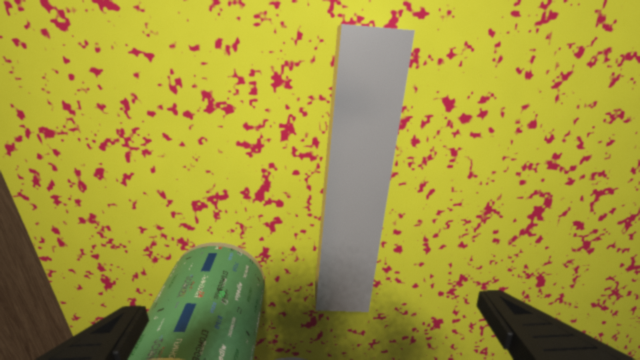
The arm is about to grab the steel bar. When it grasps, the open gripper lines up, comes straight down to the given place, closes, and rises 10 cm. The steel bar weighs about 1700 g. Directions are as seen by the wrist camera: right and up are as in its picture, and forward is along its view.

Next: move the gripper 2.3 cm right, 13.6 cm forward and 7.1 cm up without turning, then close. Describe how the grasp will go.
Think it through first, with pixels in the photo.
Open fingertips: (286, 125) and (419, 121)
Their height above the table: 0.9 cm
Way in: clear.
The fingers overlap it by 1.8 cm from their tips.
Width at the pads: 4.0 cm
Once gripped, the pads press on it head-on.
Weight: about 1700 g
Center of mass: (354, 184), 4.2 cm horizontally from the middle of where it's gripped
That's more twist than the pads can resist.
Answer: It swings in the fingers, since they grip too far from its center of mass.
